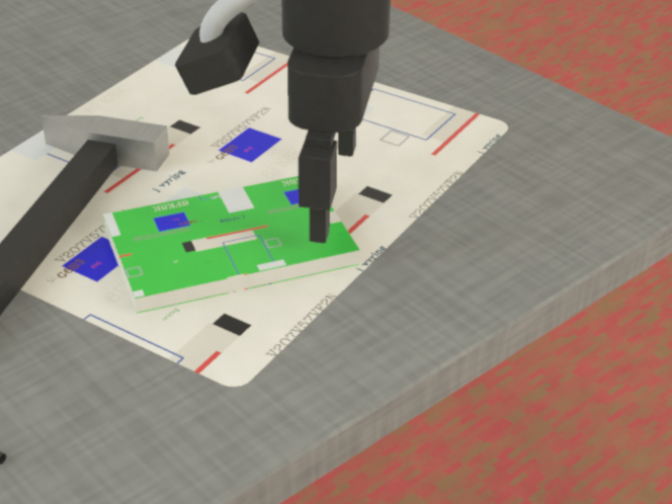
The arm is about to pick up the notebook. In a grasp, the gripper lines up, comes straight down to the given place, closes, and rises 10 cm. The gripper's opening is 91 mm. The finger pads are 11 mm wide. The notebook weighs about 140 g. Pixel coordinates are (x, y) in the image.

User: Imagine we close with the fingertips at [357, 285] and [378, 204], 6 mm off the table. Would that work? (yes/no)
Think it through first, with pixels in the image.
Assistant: Way in: clear.
The fingers overlap it by 5 mm from their tips.
They only catch its edge, so the first finger pushes it aside.
Answer: no
